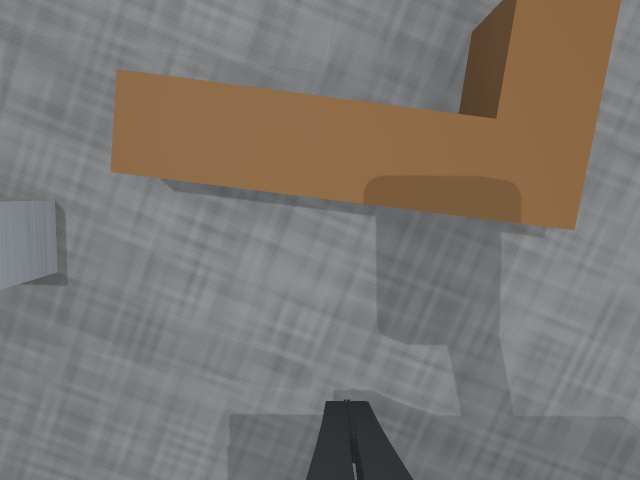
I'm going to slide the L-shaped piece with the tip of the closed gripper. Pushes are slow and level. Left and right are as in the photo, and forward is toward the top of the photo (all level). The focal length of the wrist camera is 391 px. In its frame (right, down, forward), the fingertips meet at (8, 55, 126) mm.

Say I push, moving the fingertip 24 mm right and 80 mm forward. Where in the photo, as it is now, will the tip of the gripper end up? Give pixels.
(428, 155)

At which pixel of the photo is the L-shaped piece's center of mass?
(384, 140)

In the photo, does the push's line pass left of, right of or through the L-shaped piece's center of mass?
Right of it

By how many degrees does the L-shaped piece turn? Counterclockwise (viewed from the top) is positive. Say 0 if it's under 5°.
15
